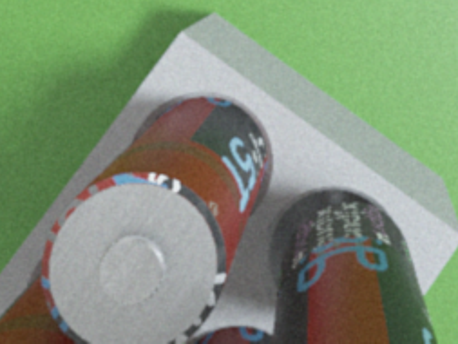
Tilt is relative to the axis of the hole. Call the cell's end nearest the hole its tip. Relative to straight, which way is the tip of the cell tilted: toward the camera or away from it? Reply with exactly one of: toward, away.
away
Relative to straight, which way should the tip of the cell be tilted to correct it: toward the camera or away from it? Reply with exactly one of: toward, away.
toward
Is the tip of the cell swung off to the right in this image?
No.
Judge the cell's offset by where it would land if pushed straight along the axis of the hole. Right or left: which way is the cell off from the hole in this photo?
It's off to the right.
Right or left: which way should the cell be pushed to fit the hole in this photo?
It should be pushed to the left.
